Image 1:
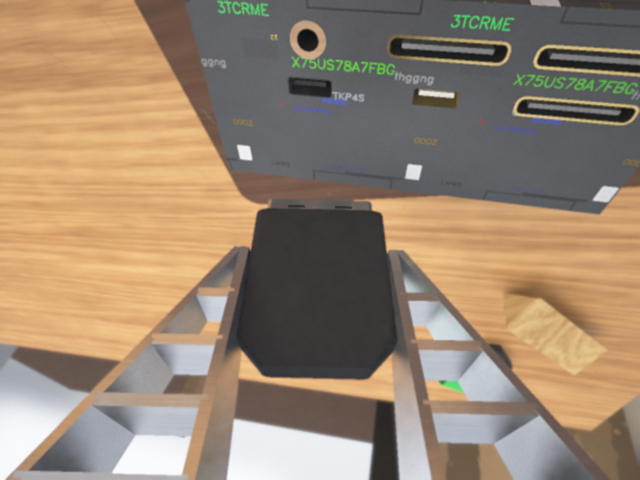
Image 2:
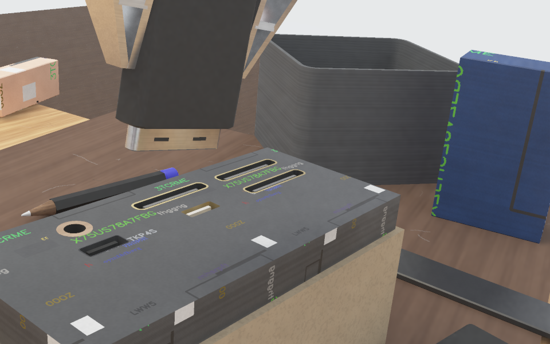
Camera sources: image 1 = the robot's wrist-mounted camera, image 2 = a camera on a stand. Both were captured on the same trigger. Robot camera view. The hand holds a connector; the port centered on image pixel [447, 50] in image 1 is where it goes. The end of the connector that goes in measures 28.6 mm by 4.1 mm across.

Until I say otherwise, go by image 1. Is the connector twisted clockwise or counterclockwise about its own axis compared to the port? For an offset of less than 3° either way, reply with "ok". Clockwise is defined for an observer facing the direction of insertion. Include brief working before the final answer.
Across its tip, its midline runs from (268, 203) to (371, 205)
Matched to the port, that would run from (268, 204) to (371, 204)
So it's rolled about 2° clockwise
Final answer: ok
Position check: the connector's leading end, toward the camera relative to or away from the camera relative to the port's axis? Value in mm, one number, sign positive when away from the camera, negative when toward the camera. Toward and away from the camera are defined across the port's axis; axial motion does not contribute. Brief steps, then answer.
Image 1: tip at (319, 204), port at (447, 50)
Image 2: tip at (173, 148), port at (171, 195)
Let g be the gap along the axis, d the offset away from image 1's camera, and s the offset to the right in image 1
s ≈ -26.3 mm
In image 1 it looks 33.7 mm out along the axis: 0.42 g + 0.87 d + 0.25 s = 33.7
In image 2 it looks 11.8 mm out along the axis: 0.92 g - 0.31 d + 0.26 s = 11.8
Solving: g = 30.8 mm, d = 31.4 mm
Final answer: 31.4
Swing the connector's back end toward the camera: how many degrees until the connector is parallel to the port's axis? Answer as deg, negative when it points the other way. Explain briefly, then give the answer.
If it were straight, the connector would be seen about 47° from end-on
It's seen about 45° from end-on
Its back end leans 47 - 45 = 2° toward the camera, so its tip points away from the camera
Final answer: -2
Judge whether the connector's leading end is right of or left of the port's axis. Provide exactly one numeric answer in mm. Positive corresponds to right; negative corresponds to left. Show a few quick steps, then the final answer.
Tip at (319, 204), port at (447, 50)
Gap along the axis ≈ 30.9 mm
Pushed straight in, it lands at (338, 137)
Its miss has a component of 91.0 px left
Scale that way ≈ 3.46 px/mm
Offset = 91.0 / 3.46 = 26.3 mm
Final answer: -26.3
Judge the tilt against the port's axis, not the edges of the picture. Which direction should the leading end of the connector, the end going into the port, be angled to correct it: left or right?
right
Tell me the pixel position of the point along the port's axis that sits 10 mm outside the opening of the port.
(447, 69)
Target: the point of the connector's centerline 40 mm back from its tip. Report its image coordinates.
(316, 338)
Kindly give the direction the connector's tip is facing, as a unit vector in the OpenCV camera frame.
[0.02, -0.78, 0.63]
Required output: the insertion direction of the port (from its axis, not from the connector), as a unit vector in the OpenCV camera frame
[0.20, -0.77, 0.61]
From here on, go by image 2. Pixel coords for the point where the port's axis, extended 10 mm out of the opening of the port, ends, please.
(172, 166)
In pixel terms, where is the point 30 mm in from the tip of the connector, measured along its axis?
(193, 27)
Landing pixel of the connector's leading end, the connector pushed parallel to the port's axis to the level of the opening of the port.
(170, 257)
